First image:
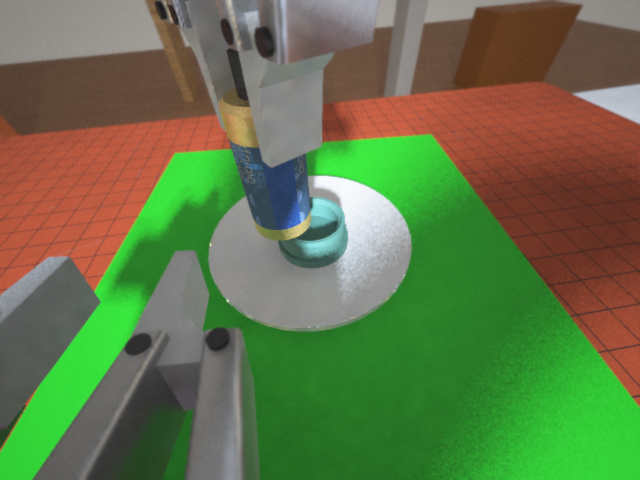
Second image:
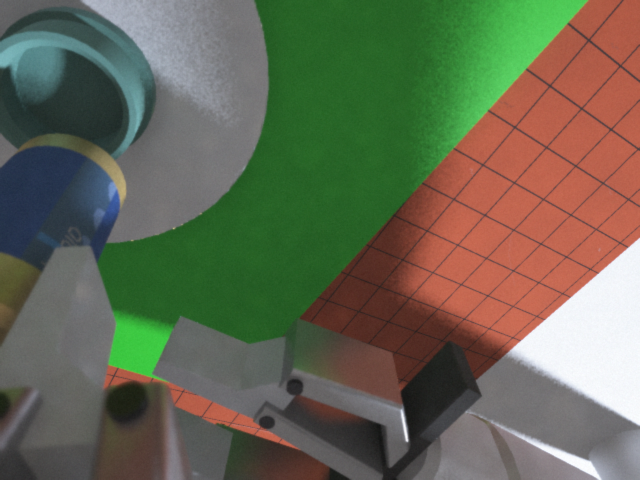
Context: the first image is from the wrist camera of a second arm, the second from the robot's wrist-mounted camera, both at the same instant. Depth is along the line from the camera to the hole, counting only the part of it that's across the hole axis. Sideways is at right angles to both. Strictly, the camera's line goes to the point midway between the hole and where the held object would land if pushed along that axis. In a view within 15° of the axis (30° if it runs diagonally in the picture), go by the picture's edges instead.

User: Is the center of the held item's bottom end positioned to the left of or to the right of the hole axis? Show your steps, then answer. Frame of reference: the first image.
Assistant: Leading end at (284, 223), hole at (311, 218)
Gap along the axis ≈ 7.4 mm
Pushed straight in, it lands at (286, 233)
Its miss has a component of 27.1 px to the left
Scale that way ≈ 1.91 px/mm
Offset = 27.1 / 1.91 = 14.2 mm
So: Left

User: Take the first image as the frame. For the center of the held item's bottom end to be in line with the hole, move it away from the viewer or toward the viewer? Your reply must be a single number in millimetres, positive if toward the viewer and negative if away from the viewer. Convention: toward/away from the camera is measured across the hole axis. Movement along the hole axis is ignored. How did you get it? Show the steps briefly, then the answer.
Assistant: The first image: leading end at (284, 223), hole at (311, 218)
The second image: leading end at (73, 178), hole at (61, 107)
Let g be the gap along the axis, d the offset away from the first image's camera, and s the offset to the right in the first image
s ≈ -14.2 mm
In the first image it looks -1.2 mm out along the axis: 0.73 g + 0.68 d + 0.05 s = -1.2
In the second image it looks 12.9 mm across the axis (right is positive): -0.94 d - 0.33 s = 12.9
Solving: g = 7.5 mm, d = -8.7 mm
So: -8.7
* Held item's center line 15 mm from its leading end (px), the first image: (279, 198)
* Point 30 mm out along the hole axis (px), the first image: (307, 169)
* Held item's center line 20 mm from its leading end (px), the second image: (44, 221)
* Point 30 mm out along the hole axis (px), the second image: (10, 162)
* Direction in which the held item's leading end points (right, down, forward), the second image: [-0.11, -0.58, 0.81]
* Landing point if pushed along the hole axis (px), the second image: (81, 165)

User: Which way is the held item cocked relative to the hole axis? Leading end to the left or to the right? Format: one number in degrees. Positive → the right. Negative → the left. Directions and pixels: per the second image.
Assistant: 1

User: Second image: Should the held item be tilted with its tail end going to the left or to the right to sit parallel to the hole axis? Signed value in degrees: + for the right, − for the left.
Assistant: 1

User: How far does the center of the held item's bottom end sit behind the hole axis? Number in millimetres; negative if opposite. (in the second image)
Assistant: 11.6

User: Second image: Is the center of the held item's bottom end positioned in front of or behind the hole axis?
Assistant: Behind

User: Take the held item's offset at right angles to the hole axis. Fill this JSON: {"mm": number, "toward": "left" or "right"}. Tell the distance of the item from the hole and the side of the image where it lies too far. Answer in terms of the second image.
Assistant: {"mm": 12.0, "toward": "right"}
